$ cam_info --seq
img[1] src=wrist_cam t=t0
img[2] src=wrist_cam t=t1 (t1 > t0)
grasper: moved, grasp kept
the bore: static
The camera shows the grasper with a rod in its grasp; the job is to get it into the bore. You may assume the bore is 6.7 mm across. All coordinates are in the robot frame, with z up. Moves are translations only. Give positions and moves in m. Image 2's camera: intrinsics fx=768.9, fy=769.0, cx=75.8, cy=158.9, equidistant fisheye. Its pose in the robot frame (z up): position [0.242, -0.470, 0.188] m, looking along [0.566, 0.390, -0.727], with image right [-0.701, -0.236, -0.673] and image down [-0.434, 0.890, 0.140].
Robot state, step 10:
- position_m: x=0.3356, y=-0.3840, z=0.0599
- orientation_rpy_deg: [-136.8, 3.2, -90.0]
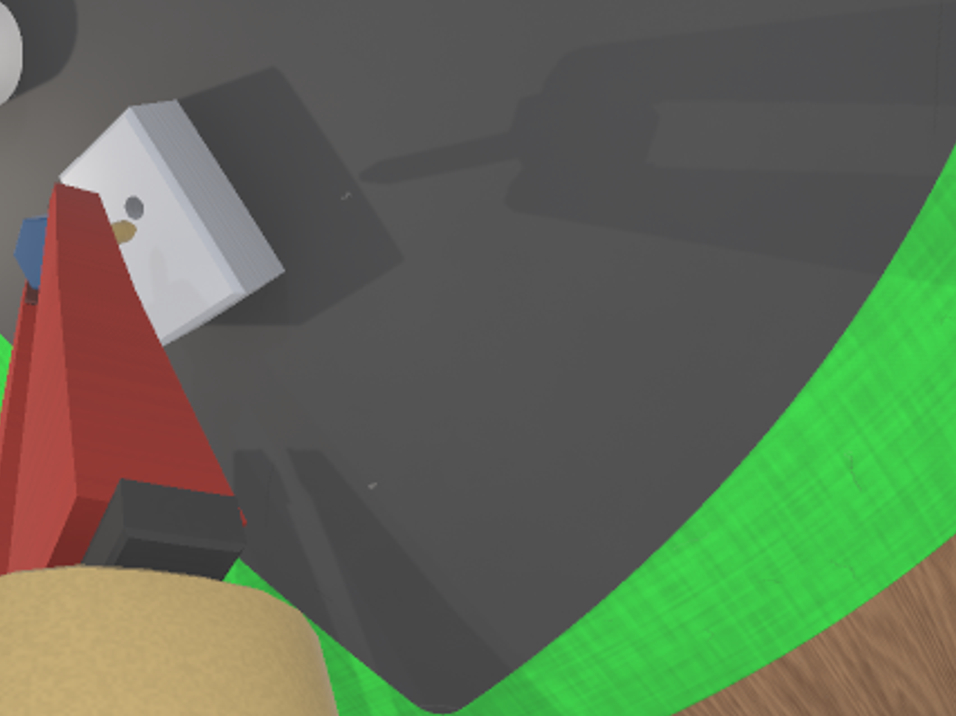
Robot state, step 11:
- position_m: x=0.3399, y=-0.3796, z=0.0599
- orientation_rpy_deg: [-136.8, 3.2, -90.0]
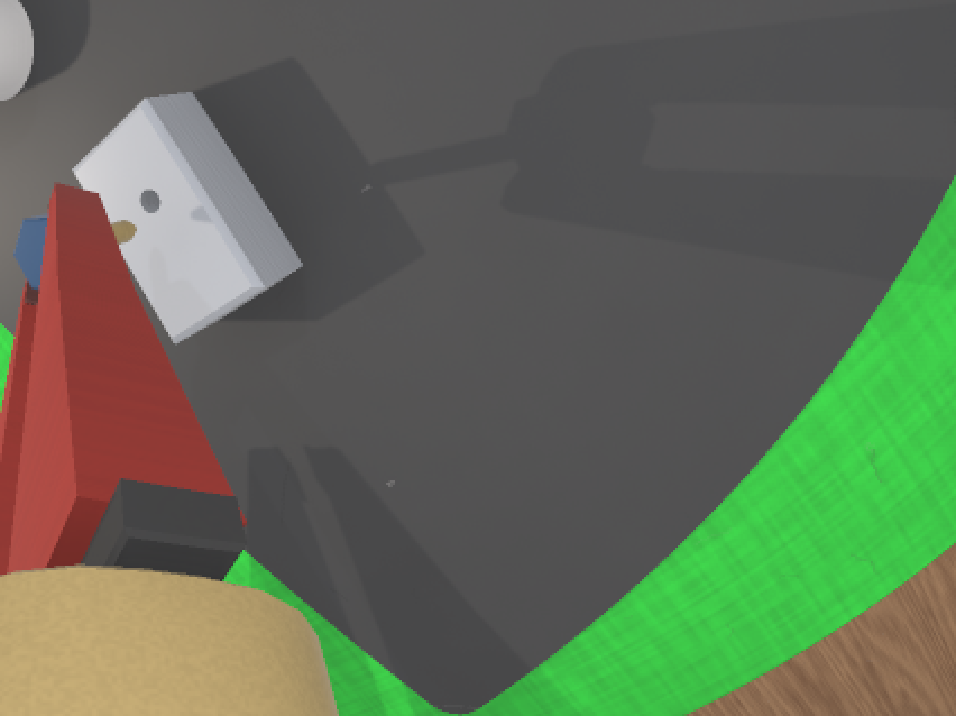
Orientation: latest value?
[-136.8, 3.2, -90.0]
